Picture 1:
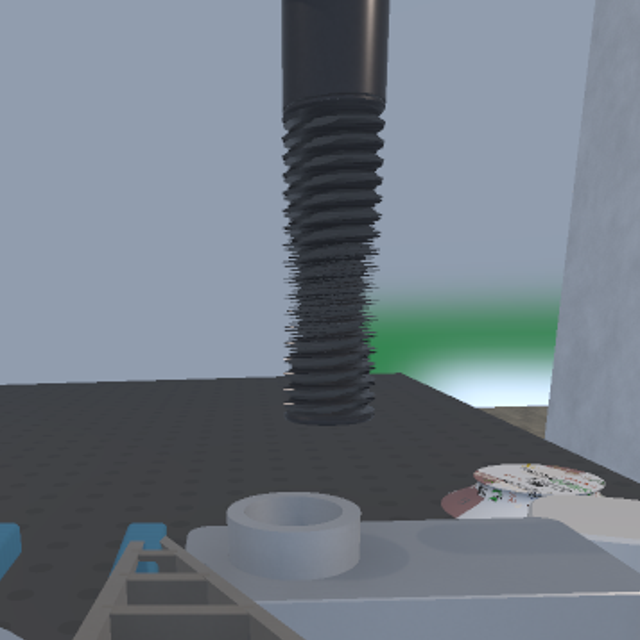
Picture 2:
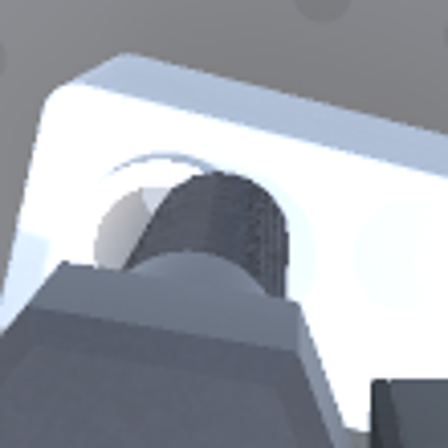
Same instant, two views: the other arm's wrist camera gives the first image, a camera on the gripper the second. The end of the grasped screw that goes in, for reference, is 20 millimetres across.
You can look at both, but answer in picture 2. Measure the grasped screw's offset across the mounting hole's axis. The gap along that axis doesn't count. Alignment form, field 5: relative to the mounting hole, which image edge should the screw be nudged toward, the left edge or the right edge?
Left edge
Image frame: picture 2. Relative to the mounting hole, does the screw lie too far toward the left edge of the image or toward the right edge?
It lies too far toward the right edge.
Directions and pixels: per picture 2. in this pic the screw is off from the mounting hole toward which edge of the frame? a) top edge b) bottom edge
a
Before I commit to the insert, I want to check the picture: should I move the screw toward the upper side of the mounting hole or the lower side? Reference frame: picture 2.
Move it toward the lower side in the picture.
